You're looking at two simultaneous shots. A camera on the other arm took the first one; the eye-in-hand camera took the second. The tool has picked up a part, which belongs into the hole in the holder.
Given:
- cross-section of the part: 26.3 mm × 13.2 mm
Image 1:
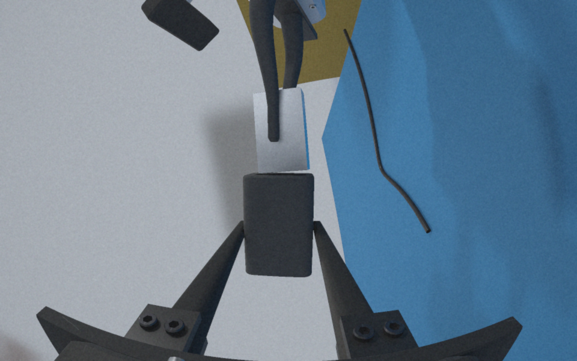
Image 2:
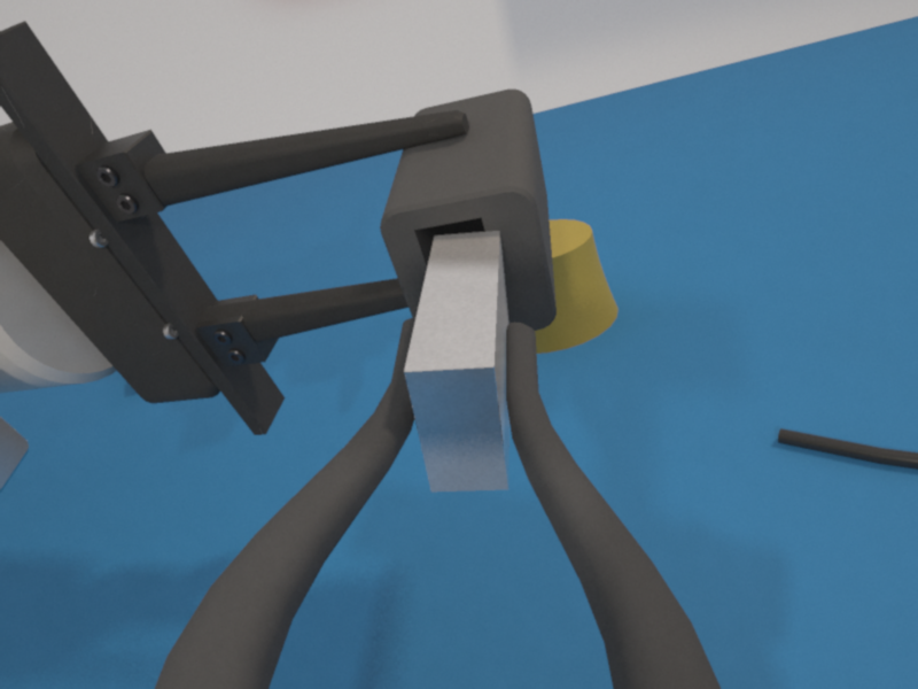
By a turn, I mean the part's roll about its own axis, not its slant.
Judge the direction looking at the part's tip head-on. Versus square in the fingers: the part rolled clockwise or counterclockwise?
clockwise
